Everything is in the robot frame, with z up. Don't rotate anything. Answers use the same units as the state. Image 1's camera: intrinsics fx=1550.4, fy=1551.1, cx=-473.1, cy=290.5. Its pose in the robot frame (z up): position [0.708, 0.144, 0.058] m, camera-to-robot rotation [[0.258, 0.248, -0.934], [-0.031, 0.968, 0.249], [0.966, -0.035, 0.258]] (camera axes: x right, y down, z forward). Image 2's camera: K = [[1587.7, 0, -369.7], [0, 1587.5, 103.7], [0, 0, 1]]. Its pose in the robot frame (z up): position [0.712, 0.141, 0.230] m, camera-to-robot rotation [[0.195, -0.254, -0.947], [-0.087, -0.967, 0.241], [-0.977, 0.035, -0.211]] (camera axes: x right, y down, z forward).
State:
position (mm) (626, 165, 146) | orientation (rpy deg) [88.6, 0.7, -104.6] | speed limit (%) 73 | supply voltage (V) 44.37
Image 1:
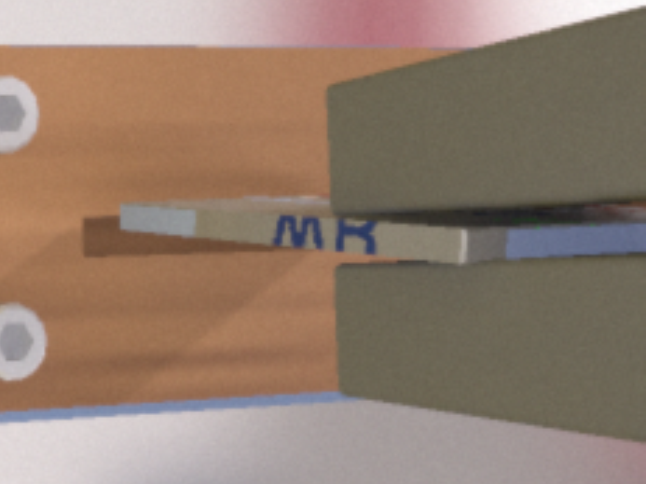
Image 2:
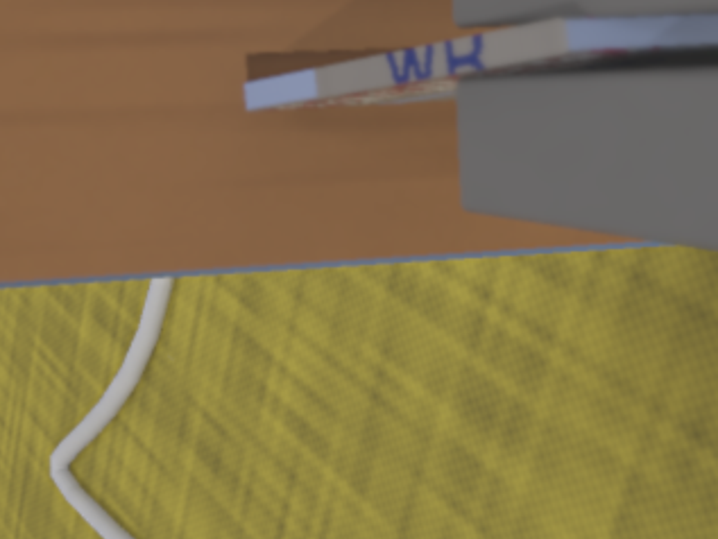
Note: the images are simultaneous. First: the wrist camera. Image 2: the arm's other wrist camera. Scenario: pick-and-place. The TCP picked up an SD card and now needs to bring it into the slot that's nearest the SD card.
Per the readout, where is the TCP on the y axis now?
165 mm
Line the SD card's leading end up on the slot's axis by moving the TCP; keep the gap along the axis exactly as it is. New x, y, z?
(626, 167, 144)
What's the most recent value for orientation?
[88.6, 0.7, -104.6]
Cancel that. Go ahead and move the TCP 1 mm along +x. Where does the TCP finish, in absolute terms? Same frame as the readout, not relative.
(627, 165, 146)
